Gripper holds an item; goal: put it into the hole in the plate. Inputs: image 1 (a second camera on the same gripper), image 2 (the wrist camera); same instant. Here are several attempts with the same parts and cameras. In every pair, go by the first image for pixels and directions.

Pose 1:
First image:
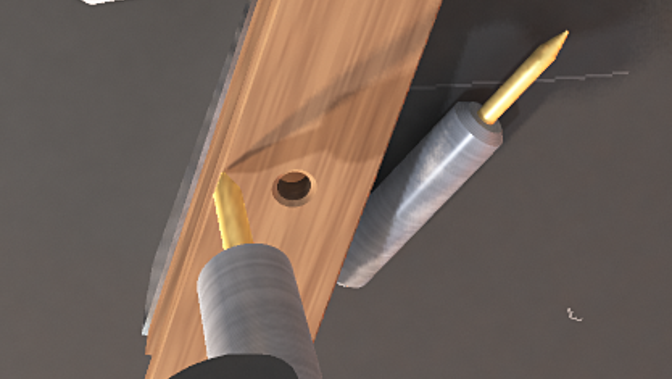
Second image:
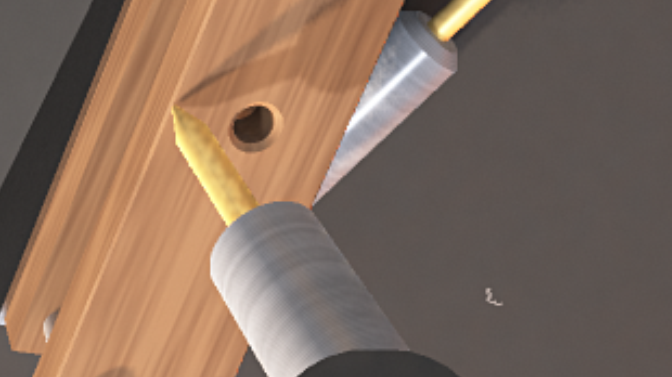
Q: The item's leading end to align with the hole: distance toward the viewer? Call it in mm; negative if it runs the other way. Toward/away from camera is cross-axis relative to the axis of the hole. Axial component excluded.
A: -4.2
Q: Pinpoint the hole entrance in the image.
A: (294, 188)
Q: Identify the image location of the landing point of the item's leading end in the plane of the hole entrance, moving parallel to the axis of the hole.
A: (223, 172)

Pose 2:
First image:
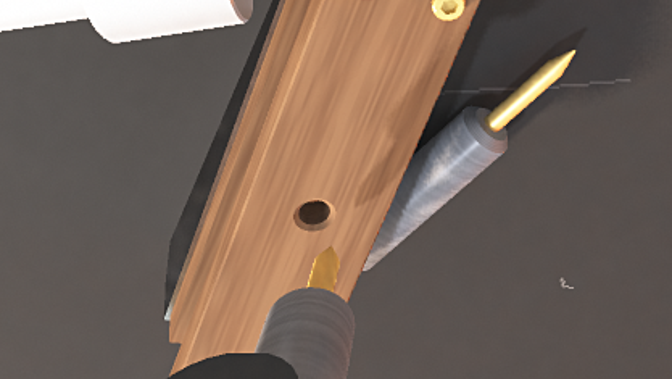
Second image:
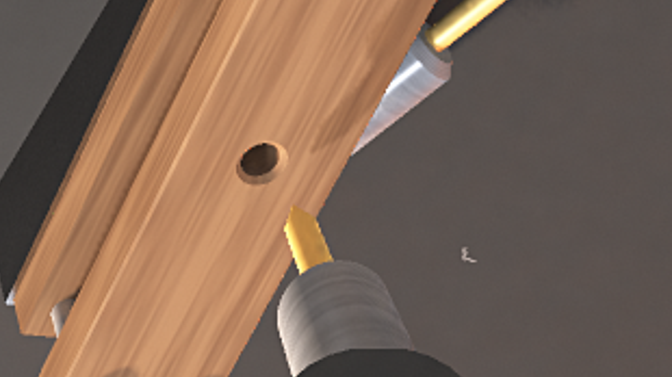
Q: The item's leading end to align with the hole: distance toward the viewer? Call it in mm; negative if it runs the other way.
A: 1.7
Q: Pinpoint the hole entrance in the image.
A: (314, 215)
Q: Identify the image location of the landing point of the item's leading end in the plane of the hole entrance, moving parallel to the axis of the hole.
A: (326, 220)

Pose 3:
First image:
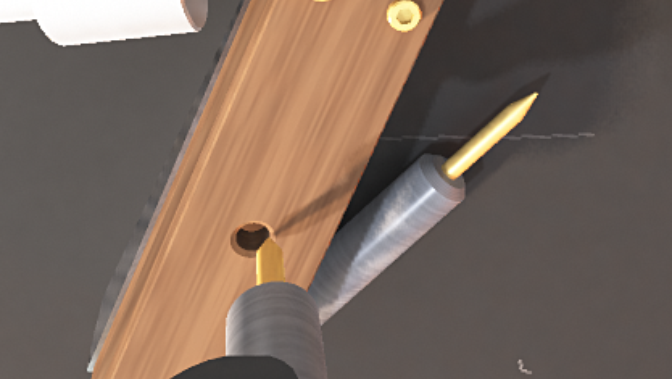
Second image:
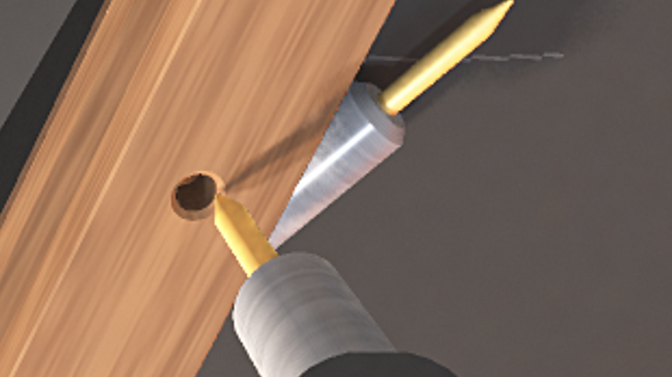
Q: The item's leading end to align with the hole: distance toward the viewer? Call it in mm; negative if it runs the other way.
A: 0.1
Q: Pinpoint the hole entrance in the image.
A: (253, 239)
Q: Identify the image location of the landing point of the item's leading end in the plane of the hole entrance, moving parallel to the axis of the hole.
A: (268, 238)

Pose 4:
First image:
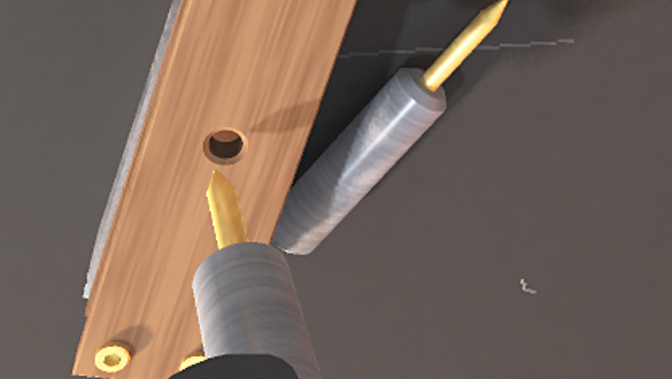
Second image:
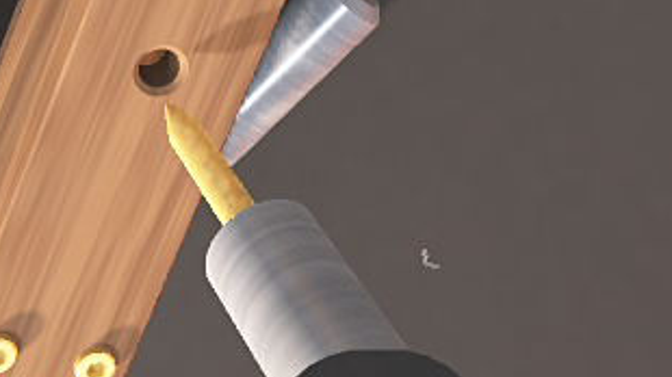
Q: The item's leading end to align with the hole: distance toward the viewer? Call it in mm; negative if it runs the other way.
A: 0.3
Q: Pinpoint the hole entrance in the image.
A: (225, 146)
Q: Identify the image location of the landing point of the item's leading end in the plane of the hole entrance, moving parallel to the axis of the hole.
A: (216, 148)
